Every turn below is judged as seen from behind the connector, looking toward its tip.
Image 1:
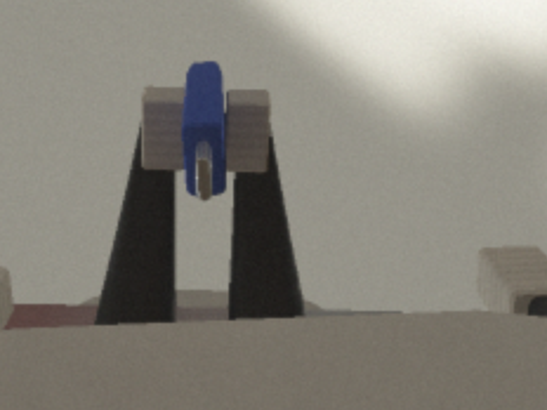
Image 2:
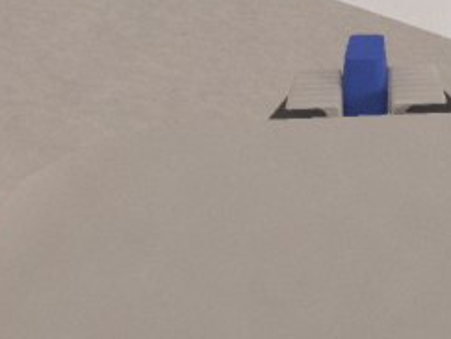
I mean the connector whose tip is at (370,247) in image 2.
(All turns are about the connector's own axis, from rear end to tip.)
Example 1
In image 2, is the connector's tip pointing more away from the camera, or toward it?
away
